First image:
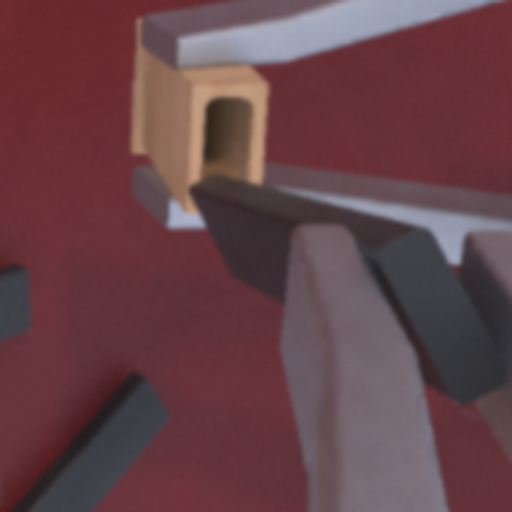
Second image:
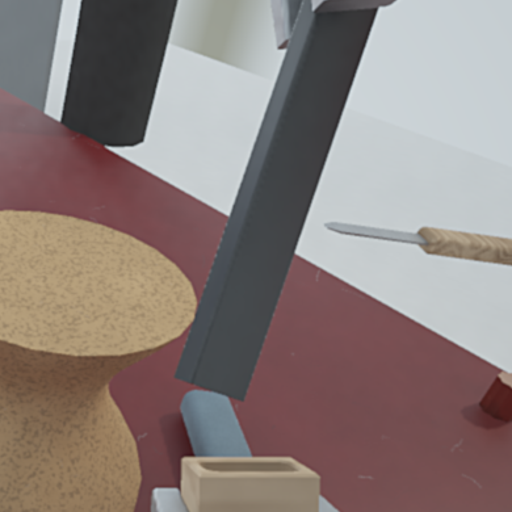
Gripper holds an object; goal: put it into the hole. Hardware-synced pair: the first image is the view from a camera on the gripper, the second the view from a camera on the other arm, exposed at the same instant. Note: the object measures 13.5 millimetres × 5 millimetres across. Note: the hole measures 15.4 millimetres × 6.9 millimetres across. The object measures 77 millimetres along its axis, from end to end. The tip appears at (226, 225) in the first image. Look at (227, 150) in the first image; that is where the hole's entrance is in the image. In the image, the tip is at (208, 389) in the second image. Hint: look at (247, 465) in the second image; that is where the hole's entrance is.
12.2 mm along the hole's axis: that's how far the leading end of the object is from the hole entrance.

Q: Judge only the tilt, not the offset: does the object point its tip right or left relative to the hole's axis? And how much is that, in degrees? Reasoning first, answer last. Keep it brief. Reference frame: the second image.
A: Tip at (208, 389)
50 mm back along its center line: (303, 114)
If it were straight, that would be at (215, 92)
The difference has a component of 90.3 px right
At about 6.34 px/mm, that's 90.3 / 6.34 = 14.2 mm
Its tail end leans asin(14.2 / 50) = 16° that way, so its tip points left
Final answer: 16 degrees left
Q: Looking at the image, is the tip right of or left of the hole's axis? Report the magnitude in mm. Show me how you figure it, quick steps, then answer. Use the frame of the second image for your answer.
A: Tip at (208, 389), hole at (247, 465)
Gap along the axis ≈ 12.2 mm
Pushed straight in, it lands at (207, 459)
Its miss has a component of 40.8 px left
Scale that way ≈ 6.2 px/mm
Offset = 40.8 / 6.2 = 6.6 mm
Final answer: 6.6 mm left
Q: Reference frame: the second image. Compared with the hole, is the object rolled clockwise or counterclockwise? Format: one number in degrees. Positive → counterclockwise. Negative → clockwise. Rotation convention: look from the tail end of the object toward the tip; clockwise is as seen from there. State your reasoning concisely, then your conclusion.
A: Across its tip, its midline runs from (198, 386) to (219, 393)
Matched to the hole, that would run from (204, 388) to (213, 391)
So it's rolled about 27° counterclockwise
Final answer: 27
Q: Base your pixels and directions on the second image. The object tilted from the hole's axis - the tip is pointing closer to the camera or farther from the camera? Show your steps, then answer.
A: If it were straight, the object would be seen about 81° from end-on
It's seen about 91° from end-on
Its tail end leans 91 - 81 = 10° farther from the camera, so its tip points closer to the camera
Final answer: Closer
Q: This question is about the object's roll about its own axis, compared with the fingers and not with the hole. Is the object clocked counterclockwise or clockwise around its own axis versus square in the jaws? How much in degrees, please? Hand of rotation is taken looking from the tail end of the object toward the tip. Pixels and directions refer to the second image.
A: 28 degrees counterclockwise
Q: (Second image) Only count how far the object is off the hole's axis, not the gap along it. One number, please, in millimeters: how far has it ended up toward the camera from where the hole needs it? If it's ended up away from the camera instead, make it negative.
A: -1.4 mm
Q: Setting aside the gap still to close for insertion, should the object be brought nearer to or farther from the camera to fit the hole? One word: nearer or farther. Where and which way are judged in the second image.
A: nearer
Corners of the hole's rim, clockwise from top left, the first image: (206, 98), (254, 98), (248, 201), (200, 202)
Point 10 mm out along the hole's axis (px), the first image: (249, 177)
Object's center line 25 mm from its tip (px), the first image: (274, 245)
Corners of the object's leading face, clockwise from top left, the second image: (170, 376), (191, 383), (246, 402), (224, 395)
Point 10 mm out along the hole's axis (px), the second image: (249, 406)
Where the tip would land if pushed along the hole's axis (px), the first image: (201, 189)
